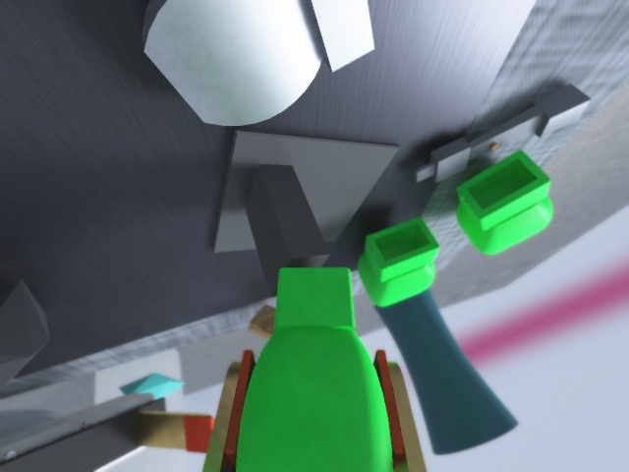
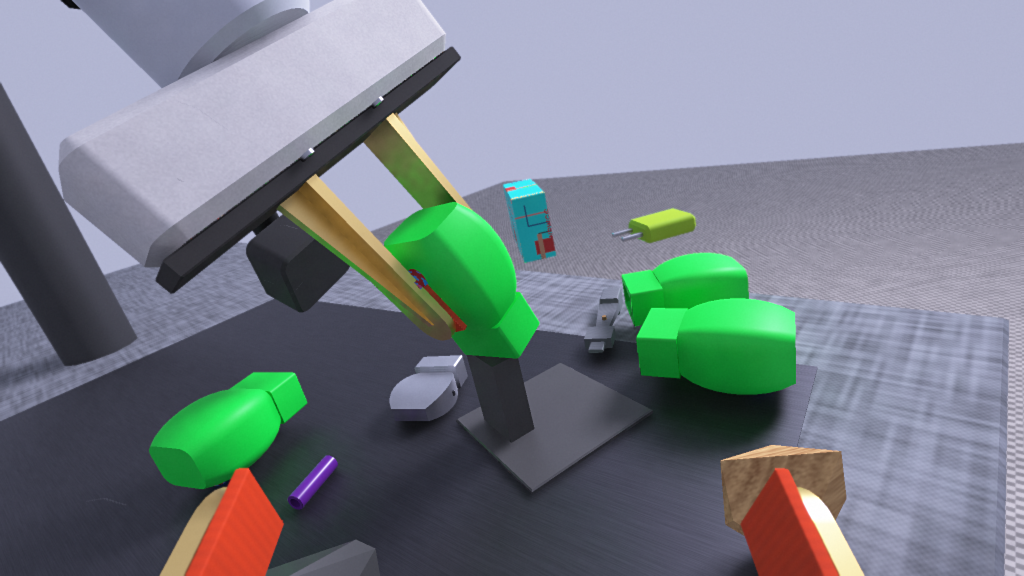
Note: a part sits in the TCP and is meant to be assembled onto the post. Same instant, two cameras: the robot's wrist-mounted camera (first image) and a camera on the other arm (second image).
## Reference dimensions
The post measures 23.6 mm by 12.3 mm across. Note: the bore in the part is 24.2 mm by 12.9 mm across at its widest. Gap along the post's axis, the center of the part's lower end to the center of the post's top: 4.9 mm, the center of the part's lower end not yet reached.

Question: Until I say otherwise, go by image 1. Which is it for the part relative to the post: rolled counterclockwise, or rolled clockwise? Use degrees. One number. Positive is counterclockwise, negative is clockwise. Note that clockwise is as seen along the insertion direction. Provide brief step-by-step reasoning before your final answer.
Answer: Across its leading end, its midline runs from x=283, y=293 to x=345, y=293
Matched to the post, that would run from x=284, y=288 to x=343, y=298
So it's rolled about 20° counterclockwise
So: +20

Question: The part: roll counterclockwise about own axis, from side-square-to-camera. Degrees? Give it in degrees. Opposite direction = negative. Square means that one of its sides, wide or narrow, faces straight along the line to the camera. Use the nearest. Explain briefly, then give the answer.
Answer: Across its leading end, its midline runs from x=283, y=293 to x=345, y=293
Square to the camera, that would run from x=283, y=293 to x=345, y=293
So it's rolled about 0°
So: 0

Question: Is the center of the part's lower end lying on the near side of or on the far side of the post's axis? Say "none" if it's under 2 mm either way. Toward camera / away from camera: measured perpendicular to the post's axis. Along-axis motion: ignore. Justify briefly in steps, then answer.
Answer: Image 1: leading end at x=314, y=293, post at x=298, y=277
Image 2: leading end at x=501, y=339, post at x=490, y=351
Let g be the gap along the axis, d the offset away from image 1's camera, and s the offset to the right in image 1
s ≈ 2.9 mm
In image 1 it looks 6.6 mm out along the axis: 0.91 g + 0.4 d - 0.01 s = 6.6
In image 2 it looks 5.9 mm across the axis (right is positive): 0.79 d + 0.62 s = 5.9
Solving: g = 5.0 mm, d = 5.2 mm
So: far side

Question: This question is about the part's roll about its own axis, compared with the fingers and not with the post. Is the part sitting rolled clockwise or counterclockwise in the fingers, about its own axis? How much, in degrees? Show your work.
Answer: Across its leading end, its midline runs from x=283, y=293 to x=345, y=293
Square in the fingers, that would run from x=283, y=293 to x=345, y=293
So it's rolled about 0°
So: 0°

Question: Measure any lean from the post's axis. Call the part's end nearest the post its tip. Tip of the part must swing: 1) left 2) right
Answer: 1

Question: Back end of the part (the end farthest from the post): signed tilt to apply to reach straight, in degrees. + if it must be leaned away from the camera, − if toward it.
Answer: 9°
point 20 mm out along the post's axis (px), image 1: x=320, y=340
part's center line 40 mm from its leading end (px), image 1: x=314, y=447
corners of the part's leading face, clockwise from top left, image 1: x=278, y=266, x=350, y=266, x=342, y=314, x=286, y=314
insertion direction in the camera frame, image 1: [-0.33, -0.80, 0.50]
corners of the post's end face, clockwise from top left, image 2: x=465, y=349, x=488, y=338, x=517, y=354, x=492, y=367
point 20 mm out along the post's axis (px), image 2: x=479, y=309
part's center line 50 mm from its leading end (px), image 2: x=435, y=246
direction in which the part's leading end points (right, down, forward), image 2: [0.47, 0.73, 0.49]
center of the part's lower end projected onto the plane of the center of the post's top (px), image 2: x=504, y=349
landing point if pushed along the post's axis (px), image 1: x=309, y=280

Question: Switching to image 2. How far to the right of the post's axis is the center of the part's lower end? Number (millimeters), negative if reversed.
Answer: +6.0

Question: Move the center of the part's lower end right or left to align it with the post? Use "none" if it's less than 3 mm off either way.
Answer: left
